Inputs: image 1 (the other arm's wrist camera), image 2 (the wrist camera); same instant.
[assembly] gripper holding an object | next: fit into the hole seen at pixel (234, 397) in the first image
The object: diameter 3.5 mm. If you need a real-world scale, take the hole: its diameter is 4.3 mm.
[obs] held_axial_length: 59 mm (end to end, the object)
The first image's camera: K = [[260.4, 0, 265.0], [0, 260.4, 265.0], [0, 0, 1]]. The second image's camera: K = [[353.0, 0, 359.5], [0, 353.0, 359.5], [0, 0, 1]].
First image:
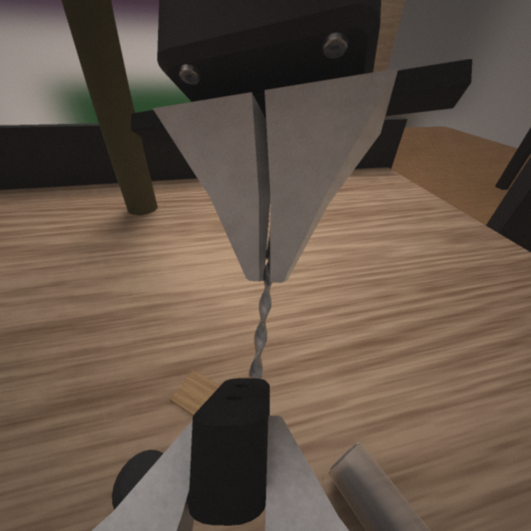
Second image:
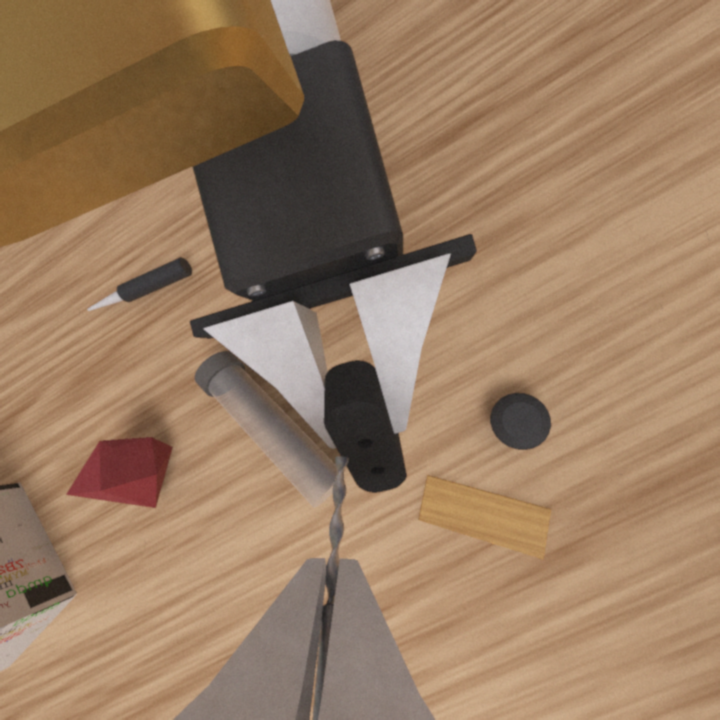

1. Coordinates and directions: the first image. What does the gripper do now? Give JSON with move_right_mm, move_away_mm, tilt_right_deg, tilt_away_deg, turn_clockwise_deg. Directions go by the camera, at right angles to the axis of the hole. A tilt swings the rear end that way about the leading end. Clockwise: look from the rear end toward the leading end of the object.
{"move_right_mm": -5.2, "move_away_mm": 4.6, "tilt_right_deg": -9, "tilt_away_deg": -6, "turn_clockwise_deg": 0}
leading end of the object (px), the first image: (255, 377)
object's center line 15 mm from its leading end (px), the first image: (263, 318)
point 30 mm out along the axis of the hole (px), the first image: (236, 285)
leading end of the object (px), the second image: (341, 458)
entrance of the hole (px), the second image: (365, 444)
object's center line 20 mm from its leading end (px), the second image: (335, 539)
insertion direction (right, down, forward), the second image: [-0.07, -0.62, 0.78]
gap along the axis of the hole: 5.7 mm
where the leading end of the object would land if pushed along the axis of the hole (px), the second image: (341, 440)
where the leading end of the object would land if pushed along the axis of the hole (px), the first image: (255, 402)
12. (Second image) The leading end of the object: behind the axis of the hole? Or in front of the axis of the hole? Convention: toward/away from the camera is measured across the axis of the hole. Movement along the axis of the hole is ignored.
in front
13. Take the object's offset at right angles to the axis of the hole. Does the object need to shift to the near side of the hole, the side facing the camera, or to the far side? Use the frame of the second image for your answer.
far
